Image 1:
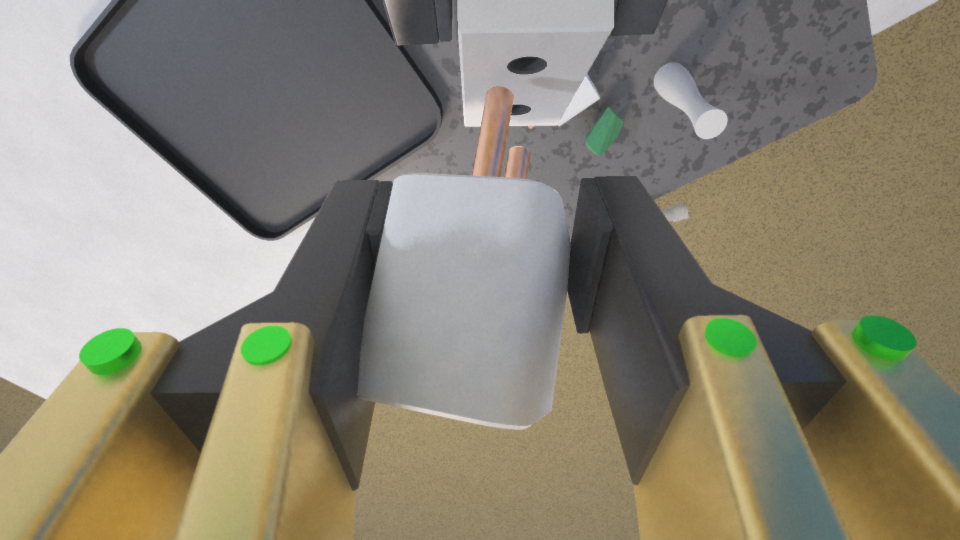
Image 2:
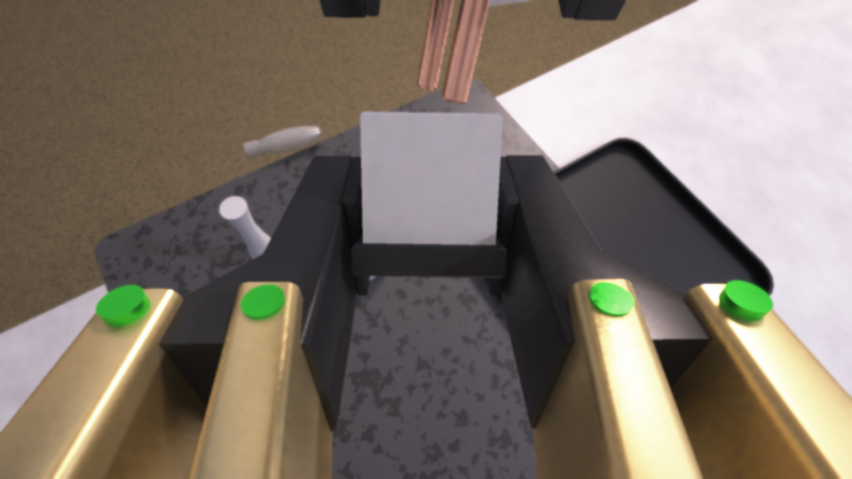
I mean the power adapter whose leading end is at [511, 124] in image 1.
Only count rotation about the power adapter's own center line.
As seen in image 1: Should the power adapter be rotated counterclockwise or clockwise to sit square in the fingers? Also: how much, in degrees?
15° clockwise
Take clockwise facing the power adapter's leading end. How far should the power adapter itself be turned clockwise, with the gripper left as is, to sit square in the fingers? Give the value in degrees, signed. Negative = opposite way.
-15
